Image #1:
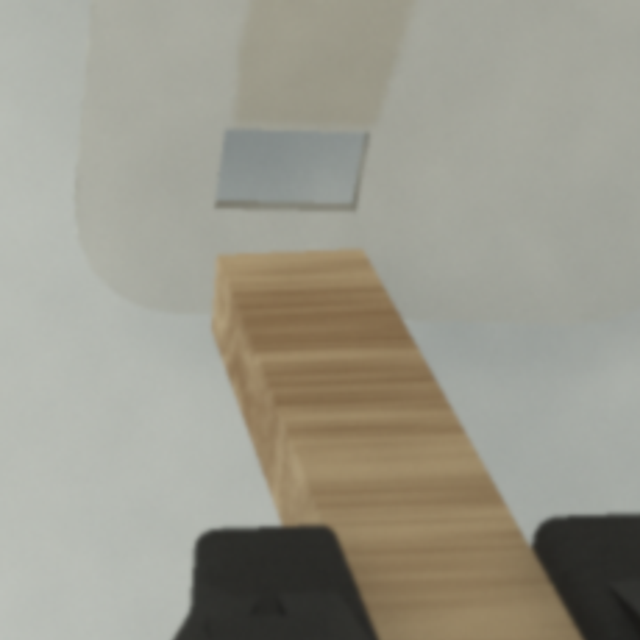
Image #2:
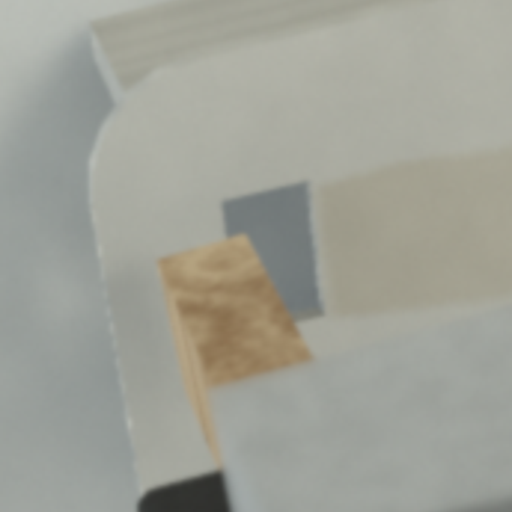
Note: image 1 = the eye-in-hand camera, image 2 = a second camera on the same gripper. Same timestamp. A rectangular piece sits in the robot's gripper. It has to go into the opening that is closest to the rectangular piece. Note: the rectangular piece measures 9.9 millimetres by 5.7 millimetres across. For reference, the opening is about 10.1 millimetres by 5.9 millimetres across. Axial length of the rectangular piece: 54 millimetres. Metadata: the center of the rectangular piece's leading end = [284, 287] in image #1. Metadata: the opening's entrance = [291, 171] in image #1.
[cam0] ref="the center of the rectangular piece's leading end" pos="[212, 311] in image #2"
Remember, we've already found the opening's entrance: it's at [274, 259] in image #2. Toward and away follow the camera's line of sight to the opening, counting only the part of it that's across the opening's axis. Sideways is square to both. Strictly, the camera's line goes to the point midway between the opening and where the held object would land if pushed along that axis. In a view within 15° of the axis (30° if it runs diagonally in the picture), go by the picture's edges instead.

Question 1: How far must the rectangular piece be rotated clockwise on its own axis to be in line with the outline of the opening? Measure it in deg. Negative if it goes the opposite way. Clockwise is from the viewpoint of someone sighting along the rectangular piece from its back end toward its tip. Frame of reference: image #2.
+3

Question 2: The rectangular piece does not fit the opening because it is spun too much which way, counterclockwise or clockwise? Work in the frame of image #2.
counterclockwise

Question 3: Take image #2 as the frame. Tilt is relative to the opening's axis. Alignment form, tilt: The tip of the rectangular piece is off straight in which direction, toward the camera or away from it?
The tip is off straight by 2° toward the camera.
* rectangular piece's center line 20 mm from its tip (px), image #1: [348, 426]
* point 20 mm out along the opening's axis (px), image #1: [342, 293]
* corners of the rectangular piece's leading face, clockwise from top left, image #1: [221, 257], [354, 252], [346, 316], [217, 321]
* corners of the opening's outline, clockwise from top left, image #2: [221, 201], [310, 180], [325, 315], [239, 335]
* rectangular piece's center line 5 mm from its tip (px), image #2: [229, 344]
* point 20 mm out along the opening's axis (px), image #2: [346, 385]
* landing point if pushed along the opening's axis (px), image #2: [191, 266]
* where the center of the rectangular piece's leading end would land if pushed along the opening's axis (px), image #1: [268, 242]
